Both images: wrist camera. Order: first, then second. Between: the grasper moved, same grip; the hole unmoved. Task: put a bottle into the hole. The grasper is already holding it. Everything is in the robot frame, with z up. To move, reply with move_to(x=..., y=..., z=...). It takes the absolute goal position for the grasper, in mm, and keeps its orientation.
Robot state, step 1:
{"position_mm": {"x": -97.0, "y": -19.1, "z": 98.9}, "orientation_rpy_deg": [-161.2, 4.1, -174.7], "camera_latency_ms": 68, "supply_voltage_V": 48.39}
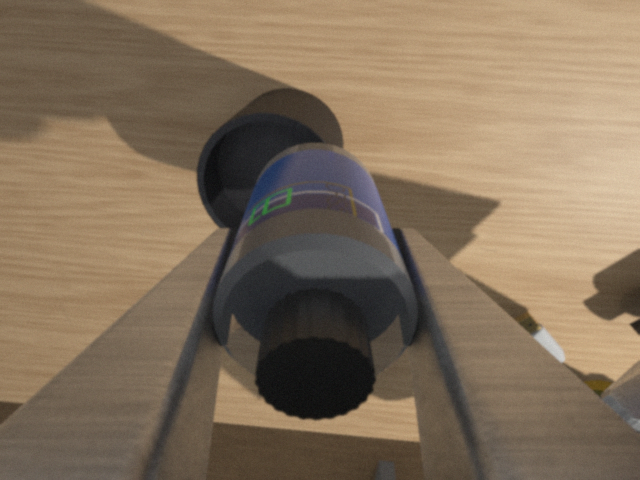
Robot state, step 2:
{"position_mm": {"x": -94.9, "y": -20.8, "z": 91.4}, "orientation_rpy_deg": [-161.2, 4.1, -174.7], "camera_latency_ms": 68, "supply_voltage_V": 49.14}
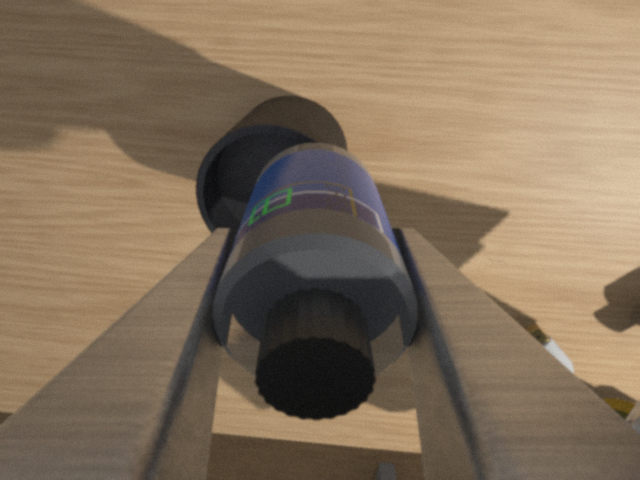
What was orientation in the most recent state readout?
[-161.2, 4.1, -174.7]
